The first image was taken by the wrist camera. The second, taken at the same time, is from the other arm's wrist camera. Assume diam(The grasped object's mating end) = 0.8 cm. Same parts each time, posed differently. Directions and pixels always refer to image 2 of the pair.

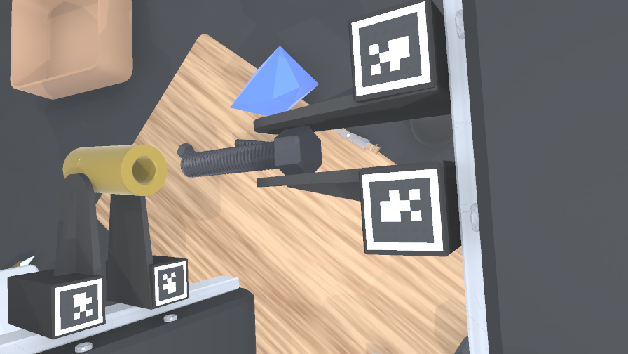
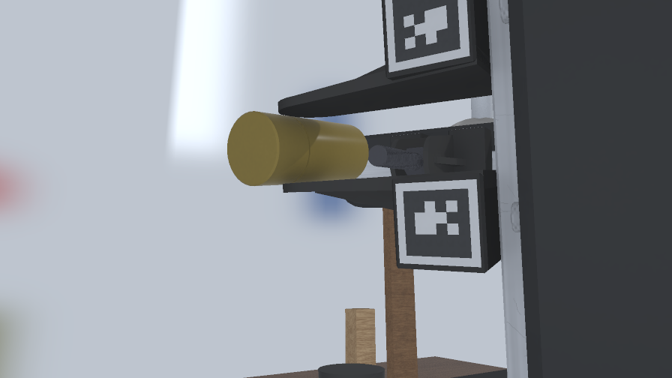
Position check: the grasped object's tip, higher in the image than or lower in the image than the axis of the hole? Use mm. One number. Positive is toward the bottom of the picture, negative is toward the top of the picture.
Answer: +0.3
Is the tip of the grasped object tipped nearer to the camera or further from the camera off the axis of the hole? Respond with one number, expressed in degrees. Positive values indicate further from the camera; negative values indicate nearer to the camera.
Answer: -5
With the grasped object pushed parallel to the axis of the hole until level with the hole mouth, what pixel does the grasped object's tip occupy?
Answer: (339, 154)
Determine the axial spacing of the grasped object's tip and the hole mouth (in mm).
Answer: 23.4

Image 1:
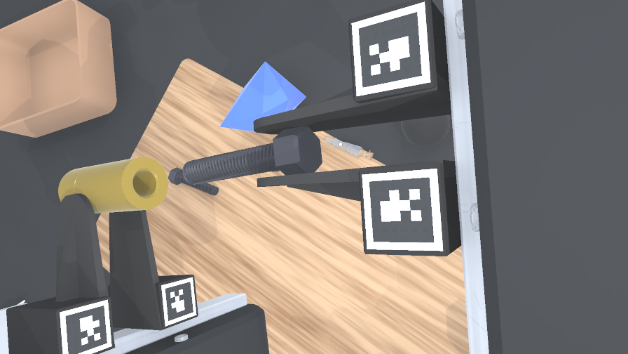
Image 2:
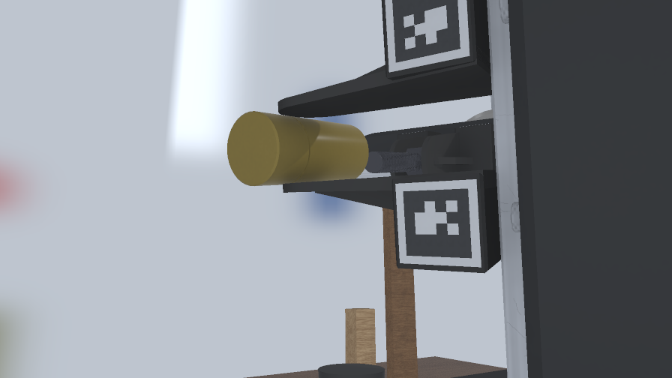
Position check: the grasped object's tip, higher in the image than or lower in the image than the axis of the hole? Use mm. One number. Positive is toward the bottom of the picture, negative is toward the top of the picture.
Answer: +2.8
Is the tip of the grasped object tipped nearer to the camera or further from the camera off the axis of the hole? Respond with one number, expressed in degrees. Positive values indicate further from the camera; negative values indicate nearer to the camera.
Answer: -2
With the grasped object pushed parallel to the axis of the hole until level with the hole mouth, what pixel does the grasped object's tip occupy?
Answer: (340, 161)
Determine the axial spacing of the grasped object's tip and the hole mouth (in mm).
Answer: 19.9

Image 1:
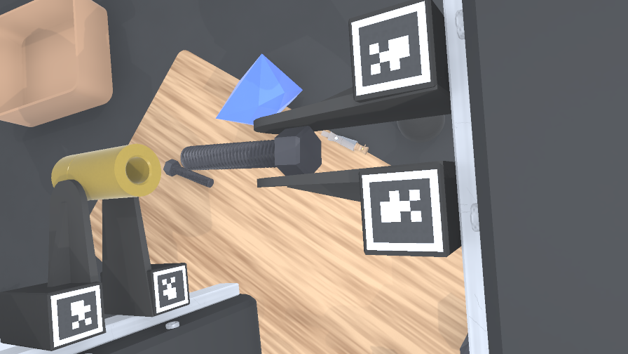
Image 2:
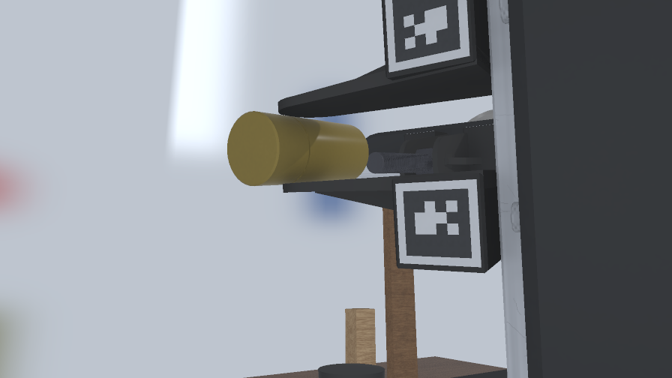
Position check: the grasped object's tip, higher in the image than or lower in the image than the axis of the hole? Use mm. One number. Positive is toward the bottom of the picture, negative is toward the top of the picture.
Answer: +2.9
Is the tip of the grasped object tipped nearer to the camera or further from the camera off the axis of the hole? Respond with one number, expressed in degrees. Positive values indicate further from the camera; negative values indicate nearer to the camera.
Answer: +3
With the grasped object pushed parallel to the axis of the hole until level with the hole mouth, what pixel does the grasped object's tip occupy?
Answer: (339, 162)
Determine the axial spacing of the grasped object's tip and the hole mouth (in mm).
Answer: 22.1
